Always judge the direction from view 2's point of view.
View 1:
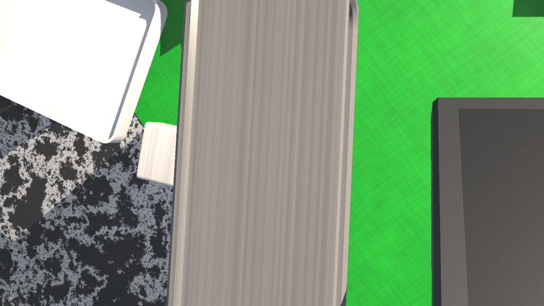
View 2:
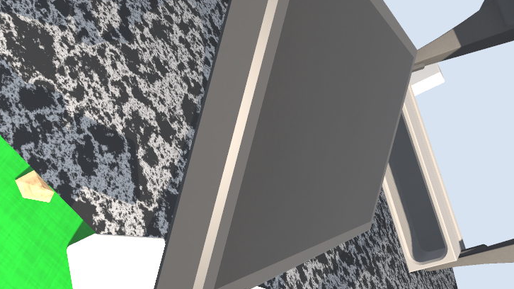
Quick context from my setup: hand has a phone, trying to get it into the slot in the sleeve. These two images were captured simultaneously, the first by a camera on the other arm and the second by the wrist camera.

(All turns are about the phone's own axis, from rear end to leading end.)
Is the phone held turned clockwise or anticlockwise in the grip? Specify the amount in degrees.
12 degrees clockwise
